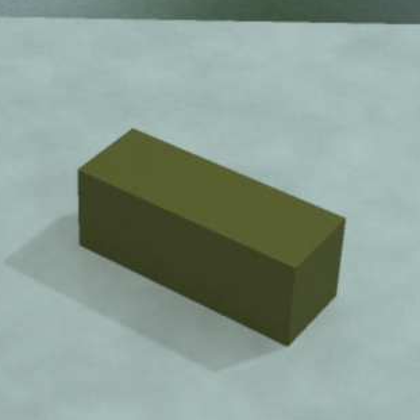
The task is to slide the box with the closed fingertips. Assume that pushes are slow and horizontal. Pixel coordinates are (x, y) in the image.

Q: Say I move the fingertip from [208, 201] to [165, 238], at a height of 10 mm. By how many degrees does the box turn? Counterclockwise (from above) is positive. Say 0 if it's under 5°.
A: 22
